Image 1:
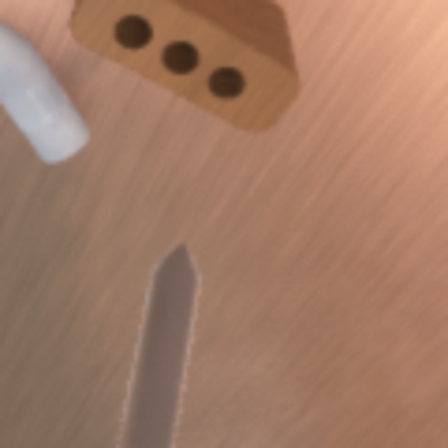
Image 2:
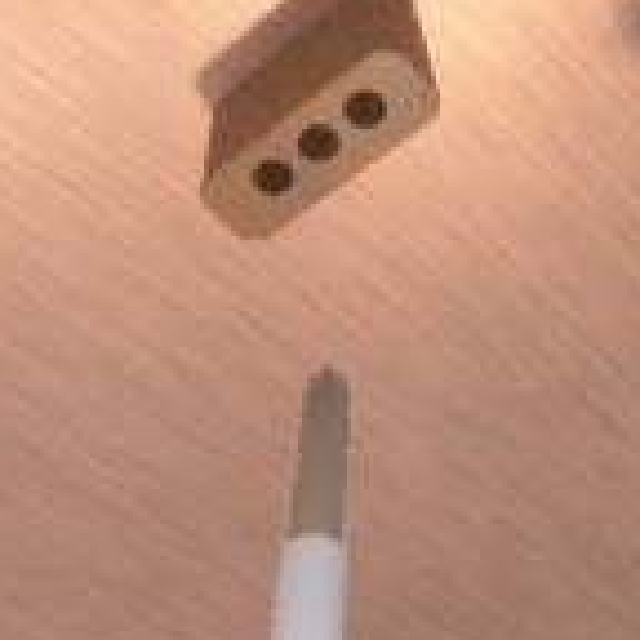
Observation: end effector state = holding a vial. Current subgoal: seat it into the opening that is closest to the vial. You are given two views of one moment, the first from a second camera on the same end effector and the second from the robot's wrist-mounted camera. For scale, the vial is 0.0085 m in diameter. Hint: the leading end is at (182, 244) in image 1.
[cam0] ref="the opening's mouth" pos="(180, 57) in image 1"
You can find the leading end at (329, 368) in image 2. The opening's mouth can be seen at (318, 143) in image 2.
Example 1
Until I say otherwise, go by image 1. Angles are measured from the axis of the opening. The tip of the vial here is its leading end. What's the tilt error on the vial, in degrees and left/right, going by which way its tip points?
6° right
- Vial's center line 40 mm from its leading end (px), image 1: (148, 430)
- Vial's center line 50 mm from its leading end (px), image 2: (312, 575)
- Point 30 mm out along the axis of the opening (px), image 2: (320, 213)
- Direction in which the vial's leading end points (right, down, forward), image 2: [0.07, -0.65, 0.76]
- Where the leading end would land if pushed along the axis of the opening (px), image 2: (322, 149)

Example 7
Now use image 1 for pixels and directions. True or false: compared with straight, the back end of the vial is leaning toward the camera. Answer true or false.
false

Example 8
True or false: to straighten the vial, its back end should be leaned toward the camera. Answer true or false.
true
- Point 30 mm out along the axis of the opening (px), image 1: (179, 117)
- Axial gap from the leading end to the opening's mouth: 0.077 m
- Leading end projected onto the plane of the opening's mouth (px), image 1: (185, 52)

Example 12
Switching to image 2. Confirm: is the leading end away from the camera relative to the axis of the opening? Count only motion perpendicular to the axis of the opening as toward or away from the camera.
Yes
